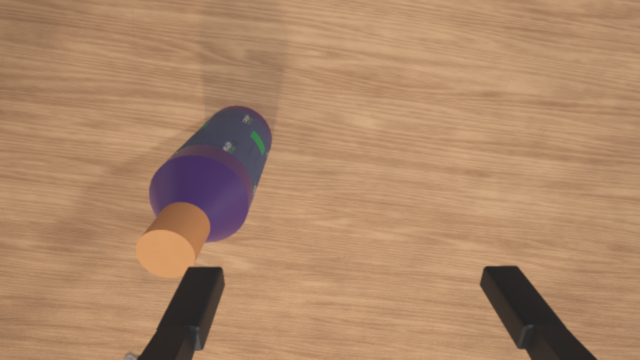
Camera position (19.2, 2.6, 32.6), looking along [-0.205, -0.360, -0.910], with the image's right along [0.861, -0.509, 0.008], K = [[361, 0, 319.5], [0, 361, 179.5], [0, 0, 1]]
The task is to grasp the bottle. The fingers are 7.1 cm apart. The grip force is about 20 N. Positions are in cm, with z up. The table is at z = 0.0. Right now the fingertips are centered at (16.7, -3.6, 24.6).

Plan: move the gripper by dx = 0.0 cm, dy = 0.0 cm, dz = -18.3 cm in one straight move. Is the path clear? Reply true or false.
true

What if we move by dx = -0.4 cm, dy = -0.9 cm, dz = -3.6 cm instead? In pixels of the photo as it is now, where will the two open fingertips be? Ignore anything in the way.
(253, 234) and (440, 234)

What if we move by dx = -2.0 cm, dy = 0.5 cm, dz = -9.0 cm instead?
(228, 169) and (367, 169)

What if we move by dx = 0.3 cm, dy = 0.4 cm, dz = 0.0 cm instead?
(224, 263) and (485, 262)
